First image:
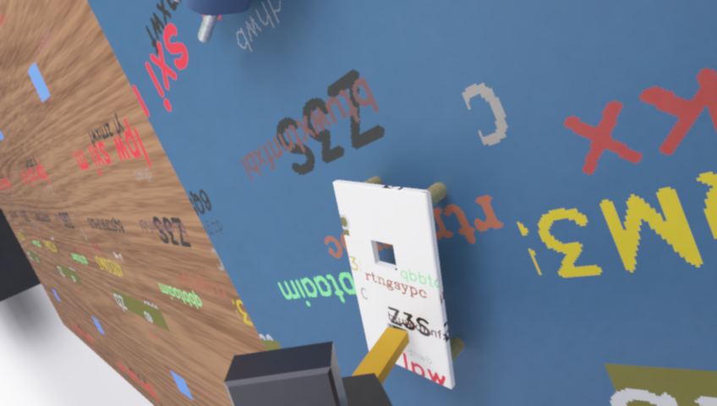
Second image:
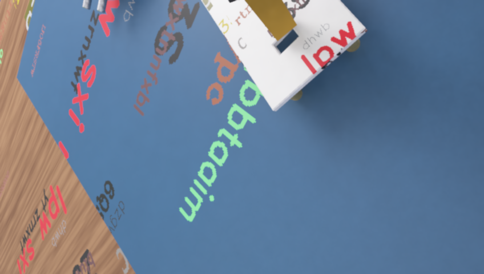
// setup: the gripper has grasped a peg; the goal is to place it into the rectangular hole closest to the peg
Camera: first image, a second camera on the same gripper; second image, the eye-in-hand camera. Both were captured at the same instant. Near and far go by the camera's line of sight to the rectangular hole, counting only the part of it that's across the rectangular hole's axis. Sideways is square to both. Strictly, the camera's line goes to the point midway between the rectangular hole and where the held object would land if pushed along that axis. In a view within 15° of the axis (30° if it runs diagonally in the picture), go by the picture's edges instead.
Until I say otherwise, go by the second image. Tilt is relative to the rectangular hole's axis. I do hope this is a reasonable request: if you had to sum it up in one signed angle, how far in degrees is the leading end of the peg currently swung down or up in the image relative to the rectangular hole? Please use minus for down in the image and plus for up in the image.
-11°

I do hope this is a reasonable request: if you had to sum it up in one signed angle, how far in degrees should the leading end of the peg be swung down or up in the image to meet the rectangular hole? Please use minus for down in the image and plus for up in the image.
+11°

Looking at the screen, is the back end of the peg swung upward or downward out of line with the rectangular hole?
upward

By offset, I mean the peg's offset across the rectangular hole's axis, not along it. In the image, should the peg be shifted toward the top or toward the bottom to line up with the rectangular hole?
Toward the bottom

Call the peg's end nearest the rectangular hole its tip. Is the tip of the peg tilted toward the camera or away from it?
away

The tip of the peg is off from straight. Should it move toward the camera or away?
toward
